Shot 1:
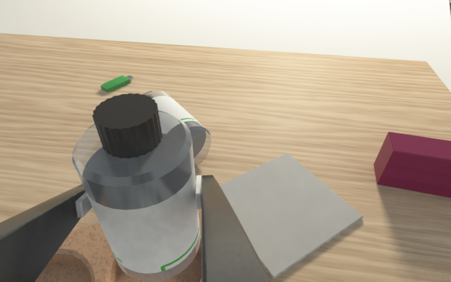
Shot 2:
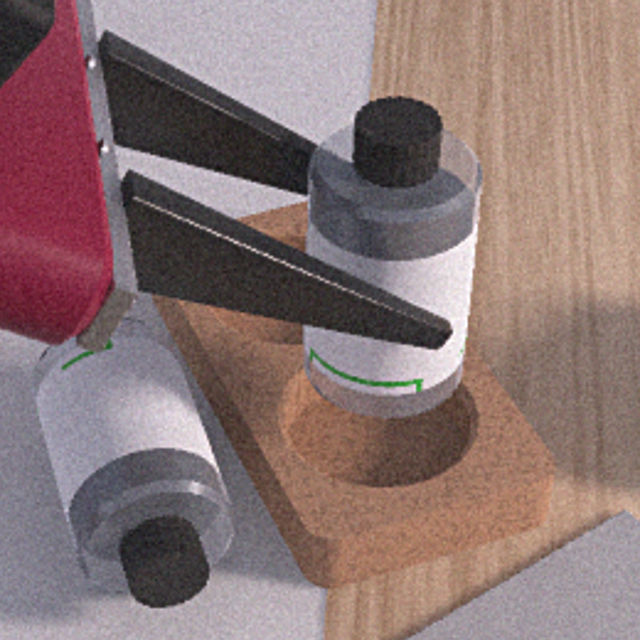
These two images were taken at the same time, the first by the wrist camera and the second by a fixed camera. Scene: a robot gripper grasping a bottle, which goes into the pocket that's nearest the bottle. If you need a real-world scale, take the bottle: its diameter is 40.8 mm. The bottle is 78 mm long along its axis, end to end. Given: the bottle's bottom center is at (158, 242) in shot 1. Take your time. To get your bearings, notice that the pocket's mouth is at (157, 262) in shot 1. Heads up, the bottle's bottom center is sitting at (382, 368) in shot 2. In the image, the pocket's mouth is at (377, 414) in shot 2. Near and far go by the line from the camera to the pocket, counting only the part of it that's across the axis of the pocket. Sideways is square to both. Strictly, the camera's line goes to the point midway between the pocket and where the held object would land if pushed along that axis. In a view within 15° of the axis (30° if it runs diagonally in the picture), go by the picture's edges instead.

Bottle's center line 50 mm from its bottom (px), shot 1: (141, 171)
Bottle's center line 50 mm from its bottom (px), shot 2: (392, 216)
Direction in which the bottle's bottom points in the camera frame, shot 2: [0.03, 0.76, 0.65]
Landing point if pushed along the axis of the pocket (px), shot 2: (378, 423)
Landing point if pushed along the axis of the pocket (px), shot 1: (164, 263)
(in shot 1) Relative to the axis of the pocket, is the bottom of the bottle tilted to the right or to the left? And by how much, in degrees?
0°
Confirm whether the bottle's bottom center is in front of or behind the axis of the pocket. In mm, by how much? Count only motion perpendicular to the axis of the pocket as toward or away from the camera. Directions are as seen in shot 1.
In front, 1 mm
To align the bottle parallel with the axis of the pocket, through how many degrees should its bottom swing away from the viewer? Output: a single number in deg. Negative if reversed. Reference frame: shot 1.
0
